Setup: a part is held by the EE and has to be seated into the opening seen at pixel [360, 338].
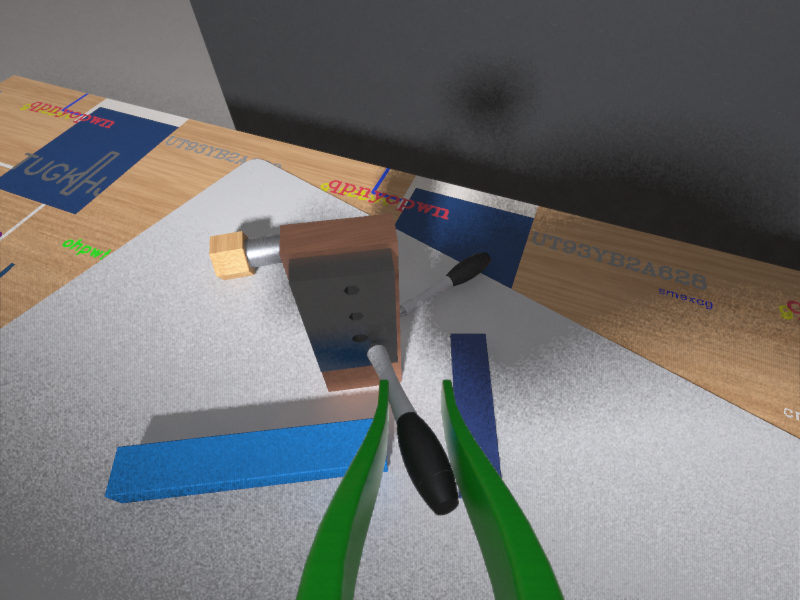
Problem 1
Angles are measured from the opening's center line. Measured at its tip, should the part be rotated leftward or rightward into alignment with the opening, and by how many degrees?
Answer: Rightward, 11.7°
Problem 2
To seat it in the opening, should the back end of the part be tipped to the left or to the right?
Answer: left
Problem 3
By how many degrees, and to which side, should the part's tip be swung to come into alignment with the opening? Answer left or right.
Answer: 11.7 degrees, right
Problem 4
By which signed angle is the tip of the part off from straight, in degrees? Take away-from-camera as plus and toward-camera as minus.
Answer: +18.4°
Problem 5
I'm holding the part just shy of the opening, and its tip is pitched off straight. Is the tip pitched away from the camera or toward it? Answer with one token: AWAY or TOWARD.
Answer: AWAY
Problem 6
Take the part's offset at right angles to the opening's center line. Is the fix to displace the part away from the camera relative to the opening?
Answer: No
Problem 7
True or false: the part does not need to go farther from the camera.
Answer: True
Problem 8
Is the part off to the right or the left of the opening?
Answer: It's off to the right.
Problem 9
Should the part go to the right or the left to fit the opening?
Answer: It should go to the left.
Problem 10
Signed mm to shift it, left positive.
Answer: 6 mm
